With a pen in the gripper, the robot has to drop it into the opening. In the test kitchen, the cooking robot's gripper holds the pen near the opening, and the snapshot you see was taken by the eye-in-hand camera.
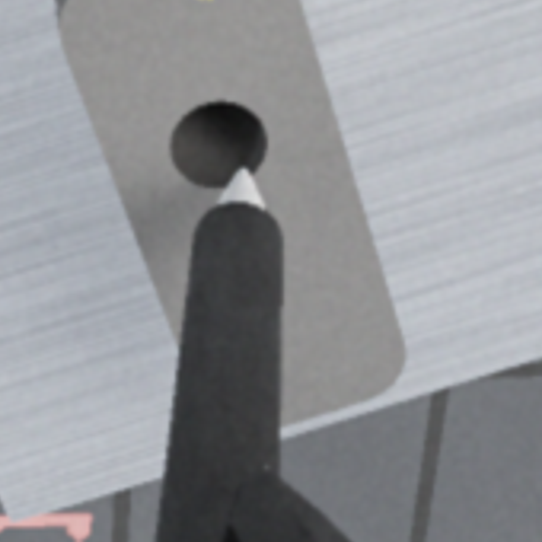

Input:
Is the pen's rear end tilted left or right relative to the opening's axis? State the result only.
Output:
Left

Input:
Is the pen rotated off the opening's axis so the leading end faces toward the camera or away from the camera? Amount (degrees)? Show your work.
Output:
If it were straight, the pen would be seen about 29° from end-on
It's seen about 19° from end-on
Its rear end leans 29 - 19 = 10° toward the camera, so its leading end points away from the camera
So: Away, 10°

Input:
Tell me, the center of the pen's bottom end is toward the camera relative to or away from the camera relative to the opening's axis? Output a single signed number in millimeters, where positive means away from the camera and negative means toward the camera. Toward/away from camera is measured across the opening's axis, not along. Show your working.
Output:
Leading end at (243, 172), opening at (218, 145)
Gap along the axis ≈ 1.7 mm
Pushed straight in, it lands at (240, 163)
Its miss has a component of 22.5 px away from the camera
Scale that way ≈ 10.0 px/mm
Offset = 22.5 / 10.0 = 2.2 mm
So: 2.2
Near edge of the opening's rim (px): (208, 102)
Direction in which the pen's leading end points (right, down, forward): [0.00, -0.42, 0.91]
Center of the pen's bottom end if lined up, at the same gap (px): (221, 154)
